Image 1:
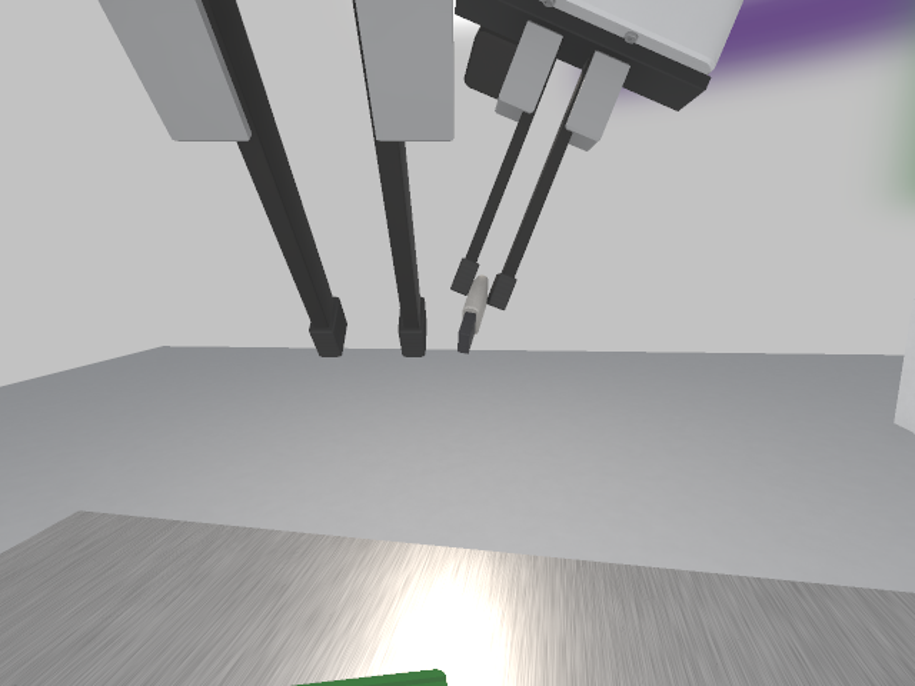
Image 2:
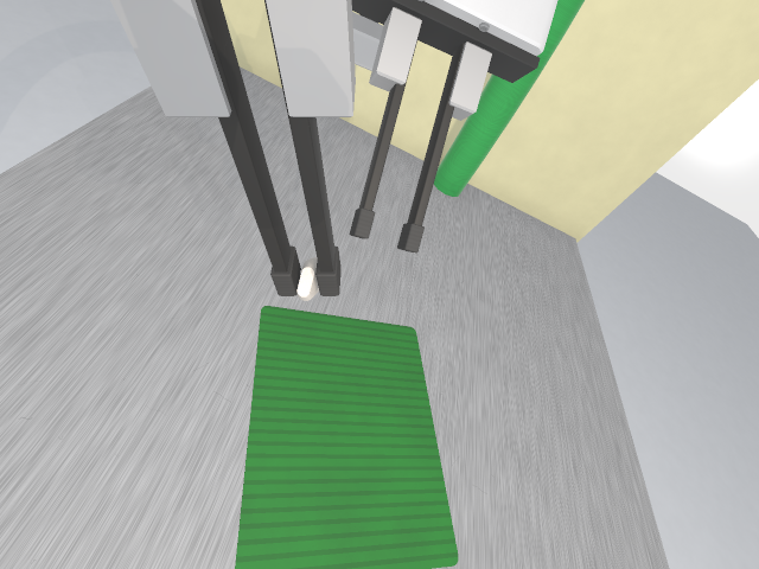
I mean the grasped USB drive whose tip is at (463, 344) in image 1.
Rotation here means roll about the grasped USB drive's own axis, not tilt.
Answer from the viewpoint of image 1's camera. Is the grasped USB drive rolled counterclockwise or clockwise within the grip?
Counterclockwise

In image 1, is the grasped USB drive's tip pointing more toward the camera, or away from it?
Toward

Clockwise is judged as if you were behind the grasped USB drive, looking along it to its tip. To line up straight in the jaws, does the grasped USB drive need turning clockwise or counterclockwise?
Counterclockwise

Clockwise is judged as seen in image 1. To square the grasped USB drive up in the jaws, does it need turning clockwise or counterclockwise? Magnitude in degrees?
Clockwise, 15°
